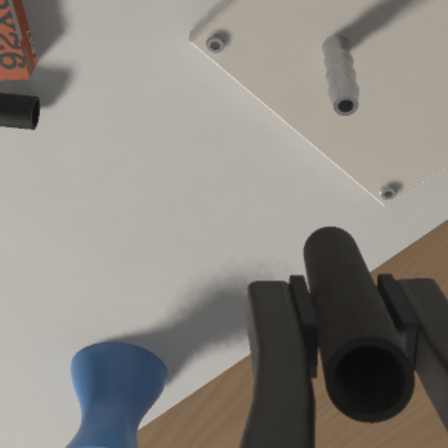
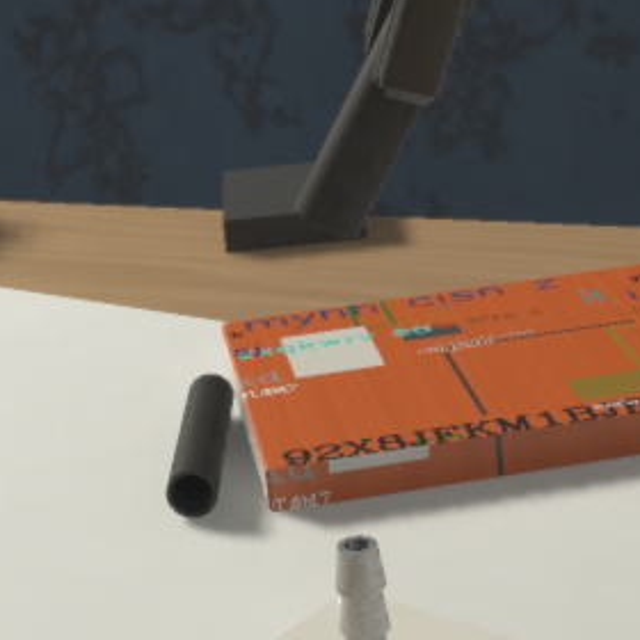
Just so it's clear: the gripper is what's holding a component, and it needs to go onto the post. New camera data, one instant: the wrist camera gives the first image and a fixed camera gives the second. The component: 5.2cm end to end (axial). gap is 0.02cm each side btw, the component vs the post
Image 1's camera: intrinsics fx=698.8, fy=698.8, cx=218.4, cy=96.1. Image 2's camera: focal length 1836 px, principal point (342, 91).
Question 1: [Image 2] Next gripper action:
Tilt the component's tail end 31° left and 3° closer to the camera, pivoting on its leading end. Shift the component 7.5 mm closer to the camera. Then slide it straight on.
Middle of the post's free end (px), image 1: (345, 105)
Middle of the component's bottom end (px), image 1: (330, 252)
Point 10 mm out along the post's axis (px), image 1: (349, 130)
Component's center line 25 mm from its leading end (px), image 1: (344, 298)
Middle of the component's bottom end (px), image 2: (324, 222)
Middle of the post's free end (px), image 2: (357, 544)
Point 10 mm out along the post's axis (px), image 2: (351, 483)
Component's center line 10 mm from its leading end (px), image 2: (354, 162)
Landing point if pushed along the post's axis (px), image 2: (353, 522)
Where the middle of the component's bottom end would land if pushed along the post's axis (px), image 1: (315, 104)
